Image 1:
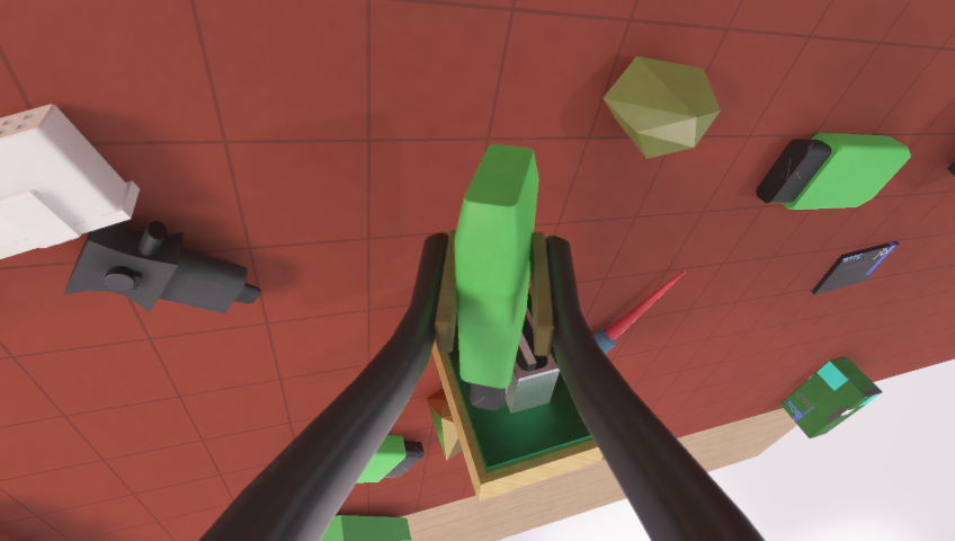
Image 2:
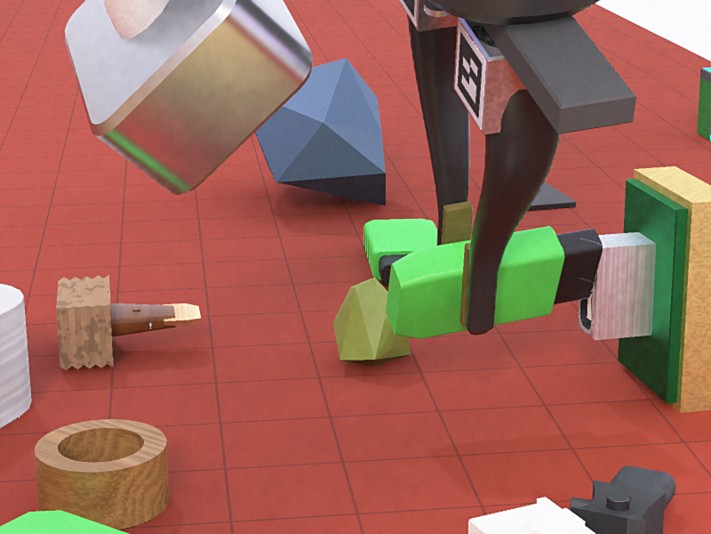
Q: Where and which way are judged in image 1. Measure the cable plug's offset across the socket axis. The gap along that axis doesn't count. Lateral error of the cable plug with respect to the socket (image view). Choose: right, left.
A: Left

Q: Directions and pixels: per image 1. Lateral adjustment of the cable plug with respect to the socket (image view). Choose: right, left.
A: Right

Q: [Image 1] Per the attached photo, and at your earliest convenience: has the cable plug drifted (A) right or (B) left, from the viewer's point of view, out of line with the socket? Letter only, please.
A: B

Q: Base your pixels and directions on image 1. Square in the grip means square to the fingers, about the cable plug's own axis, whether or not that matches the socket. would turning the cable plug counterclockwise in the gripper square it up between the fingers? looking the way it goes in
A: yes

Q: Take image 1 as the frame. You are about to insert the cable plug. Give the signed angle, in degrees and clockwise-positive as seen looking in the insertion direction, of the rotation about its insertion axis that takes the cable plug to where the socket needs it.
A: -32°

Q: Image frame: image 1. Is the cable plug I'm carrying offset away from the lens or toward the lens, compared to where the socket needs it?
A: It's offset toward the lens.

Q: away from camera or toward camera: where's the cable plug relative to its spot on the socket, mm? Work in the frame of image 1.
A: toward camera, 13.3 mm

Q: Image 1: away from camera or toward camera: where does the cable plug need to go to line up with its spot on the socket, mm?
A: away from camera, 13.3 mm

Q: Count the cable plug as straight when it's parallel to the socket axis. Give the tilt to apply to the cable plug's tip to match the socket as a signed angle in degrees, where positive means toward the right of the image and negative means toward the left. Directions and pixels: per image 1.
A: -4°

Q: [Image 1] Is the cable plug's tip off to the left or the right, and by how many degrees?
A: The right, 4°

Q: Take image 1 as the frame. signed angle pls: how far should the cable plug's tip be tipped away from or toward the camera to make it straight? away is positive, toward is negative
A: +4°
